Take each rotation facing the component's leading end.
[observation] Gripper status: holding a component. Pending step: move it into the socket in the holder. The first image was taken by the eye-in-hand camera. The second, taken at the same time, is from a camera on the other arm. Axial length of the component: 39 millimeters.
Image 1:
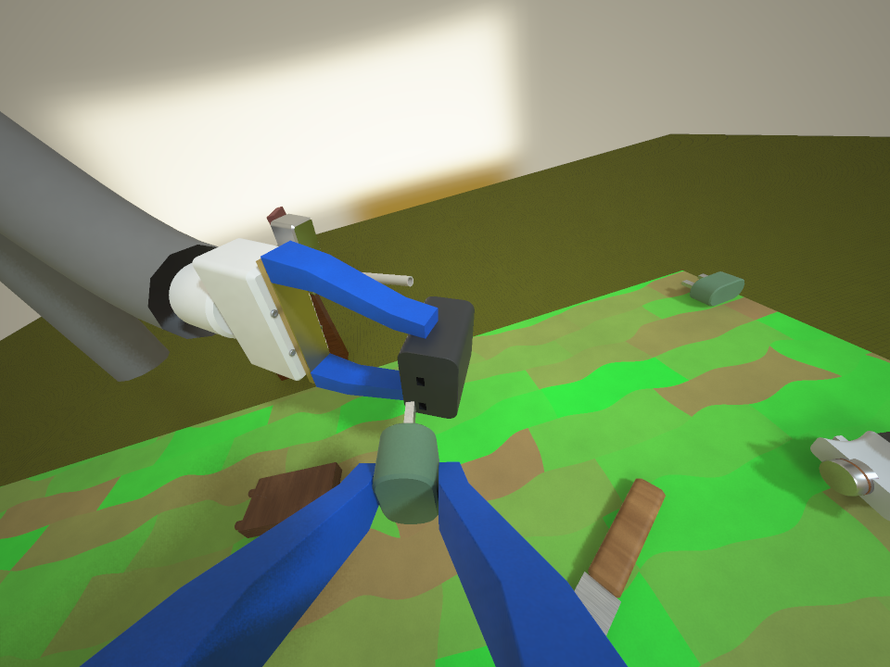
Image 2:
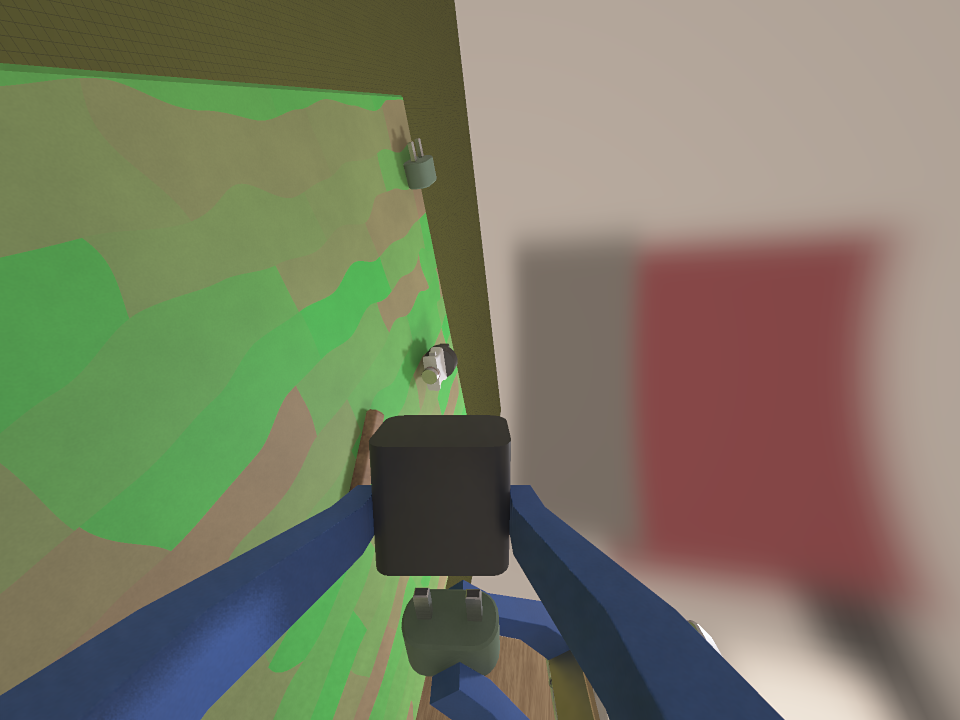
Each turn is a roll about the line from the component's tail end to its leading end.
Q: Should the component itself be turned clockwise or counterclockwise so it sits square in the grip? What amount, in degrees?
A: 3.5° counterclockwise
